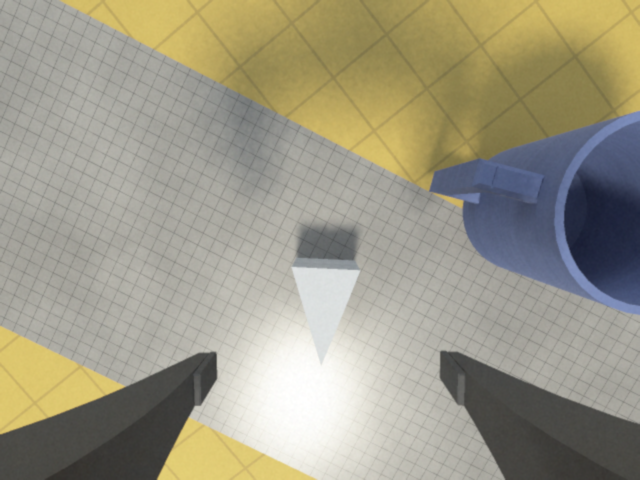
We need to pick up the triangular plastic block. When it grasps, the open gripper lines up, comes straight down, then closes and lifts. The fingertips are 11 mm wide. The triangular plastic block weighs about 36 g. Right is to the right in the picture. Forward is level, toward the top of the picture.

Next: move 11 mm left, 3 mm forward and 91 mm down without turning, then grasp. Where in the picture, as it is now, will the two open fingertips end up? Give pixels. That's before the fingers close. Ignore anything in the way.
(239, 297) and (375, 297)

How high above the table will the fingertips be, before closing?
21 mm

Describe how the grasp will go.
It's held firmly, and lifts cleanly.

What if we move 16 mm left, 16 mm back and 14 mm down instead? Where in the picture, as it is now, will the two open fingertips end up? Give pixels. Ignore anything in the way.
(189, 387) and (389, 387)

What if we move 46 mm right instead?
(340, 365) and (564, 364)

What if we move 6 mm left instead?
(200, 364) and (421, 364)

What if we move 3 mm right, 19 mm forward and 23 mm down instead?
(238, 300) and (433, 299)

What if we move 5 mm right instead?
(230, 364) and (452, 364)

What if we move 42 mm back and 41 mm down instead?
(242, 414) and (412, 414)

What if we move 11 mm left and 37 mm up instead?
(141, 418) and (437, 417)

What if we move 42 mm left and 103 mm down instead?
(195, 298) and (325, 297)
